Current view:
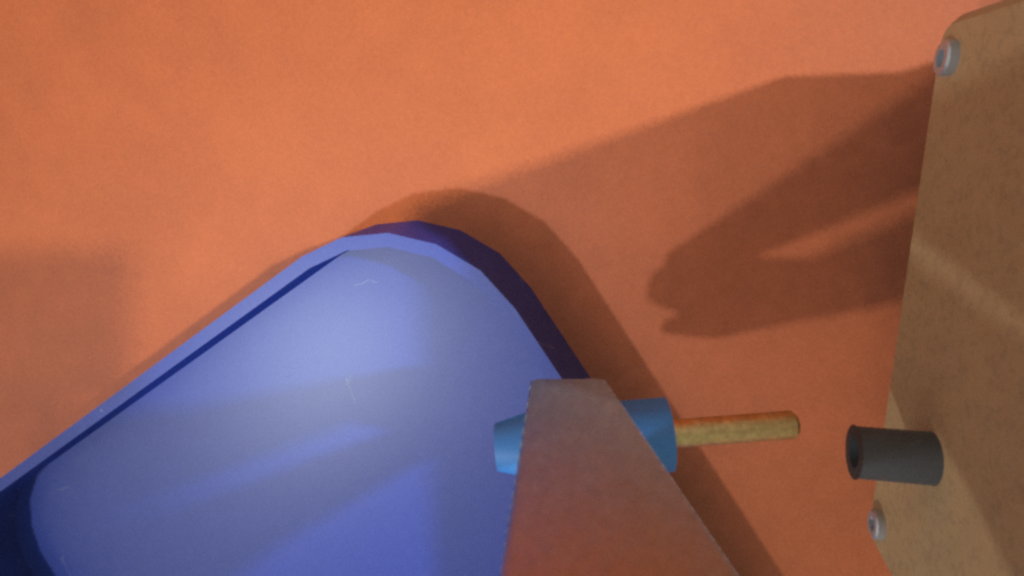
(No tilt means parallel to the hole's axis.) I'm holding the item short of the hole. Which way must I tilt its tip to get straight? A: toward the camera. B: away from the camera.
A

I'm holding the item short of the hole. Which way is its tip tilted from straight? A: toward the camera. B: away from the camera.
B

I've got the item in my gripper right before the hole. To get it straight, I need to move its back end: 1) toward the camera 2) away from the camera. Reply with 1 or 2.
2

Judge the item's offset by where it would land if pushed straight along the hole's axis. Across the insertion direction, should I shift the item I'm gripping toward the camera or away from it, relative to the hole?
I should shift it toward the camera.

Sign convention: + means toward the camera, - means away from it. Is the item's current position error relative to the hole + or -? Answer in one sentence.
The error is -.

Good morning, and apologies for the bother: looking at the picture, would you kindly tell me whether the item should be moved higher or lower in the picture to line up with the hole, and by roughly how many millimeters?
Lower, by 3.1 mm

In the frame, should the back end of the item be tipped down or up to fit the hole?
up
